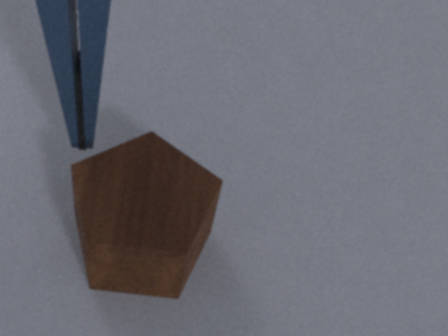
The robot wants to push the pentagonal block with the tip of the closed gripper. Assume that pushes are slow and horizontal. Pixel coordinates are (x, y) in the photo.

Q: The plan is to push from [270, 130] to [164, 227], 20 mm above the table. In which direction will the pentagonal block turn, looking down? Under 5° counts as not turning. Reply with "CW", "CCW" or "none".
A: CW
